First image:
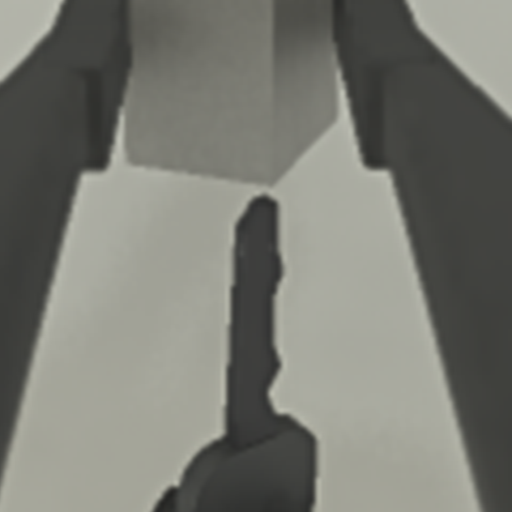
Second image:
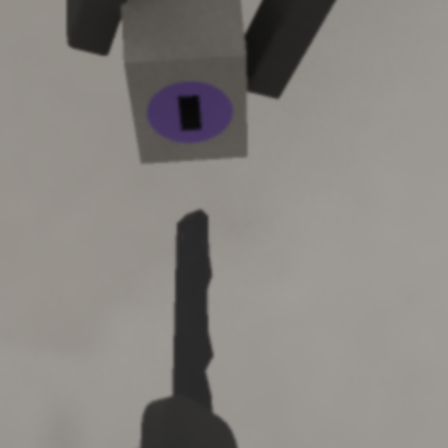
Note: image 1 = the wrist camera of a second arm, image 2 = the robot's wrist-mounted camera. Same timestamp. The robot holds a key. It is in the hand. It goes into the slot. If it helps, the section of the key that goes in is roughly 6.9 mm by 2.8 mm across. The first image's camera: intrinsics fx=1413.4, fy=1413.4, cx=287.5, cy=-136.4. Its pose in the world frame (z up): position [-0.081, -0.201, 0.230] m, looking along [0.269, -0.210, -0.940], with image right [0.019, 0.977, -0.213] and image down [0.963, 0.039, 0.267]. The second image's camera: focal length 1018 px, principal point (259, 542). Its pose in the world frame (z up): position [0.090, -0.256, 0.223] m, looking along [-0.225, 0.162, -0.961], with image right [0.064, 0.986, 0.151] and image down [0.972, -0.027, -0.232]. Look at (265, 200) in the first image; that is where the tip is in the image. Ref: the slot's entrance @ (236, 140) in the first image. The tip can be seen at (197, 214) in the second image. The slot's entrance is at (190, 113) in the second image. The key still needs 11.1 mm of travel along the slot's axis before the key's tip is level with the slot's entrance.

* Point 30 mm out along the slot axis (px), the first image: (238, 382)
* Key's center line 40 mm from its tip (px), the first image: (248, 485)
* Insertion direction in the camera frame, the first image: [0.00, -0.98, -0.18]
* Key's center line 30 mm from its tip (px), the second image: (193, 393)
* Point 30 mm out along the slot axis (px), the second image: (201, 287)
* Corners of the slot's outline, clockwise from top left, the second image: (177, 96), (199, 94), (202, 129), (181, 131)
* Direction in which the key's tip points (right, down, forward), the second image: [0.00, -0.96, 0.27]
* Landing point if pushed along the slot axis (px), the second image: (193, 155)
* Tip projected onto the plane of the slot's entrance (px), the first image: (265, 112)
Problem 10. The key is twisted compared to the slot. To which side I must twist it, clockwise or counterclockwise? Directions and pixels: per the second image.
Clockwise
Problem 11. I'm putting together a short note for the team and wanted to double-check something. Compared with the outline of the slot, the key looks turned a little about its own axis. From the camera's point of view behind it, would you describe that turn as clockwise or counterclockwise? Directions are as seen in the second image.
Counterclockwise
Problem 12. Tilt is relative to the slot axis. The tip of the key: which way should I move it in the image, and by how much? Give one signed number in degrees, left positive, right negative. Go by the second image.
4°
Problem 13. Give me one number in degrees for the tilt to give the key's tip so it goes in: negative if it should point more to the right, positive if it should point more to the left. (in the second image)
+4°
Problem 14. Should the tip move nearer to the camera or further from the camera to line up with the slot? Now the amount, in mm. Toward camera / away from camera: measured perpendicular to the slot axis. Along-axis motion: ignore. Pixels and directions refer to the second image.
Nearer, 9 mm
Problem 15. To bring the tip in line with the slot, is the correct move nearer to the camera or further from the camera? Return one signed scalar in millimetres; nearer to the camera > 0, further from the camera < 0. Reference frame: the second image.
+9
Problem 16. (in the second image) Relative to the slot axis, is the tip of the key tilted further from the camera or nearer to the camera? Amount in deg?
Nearer, 2°
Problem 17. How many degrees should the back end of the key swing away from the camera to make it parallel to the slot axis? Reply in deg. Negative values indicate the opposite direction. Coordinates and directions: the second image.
-2
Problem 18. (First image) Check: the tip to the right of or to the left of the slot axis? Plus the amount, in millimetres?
Right, 3 mm
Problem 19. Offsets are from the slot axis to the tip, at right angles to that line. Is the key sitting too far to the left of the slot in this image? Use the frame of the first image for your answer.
No
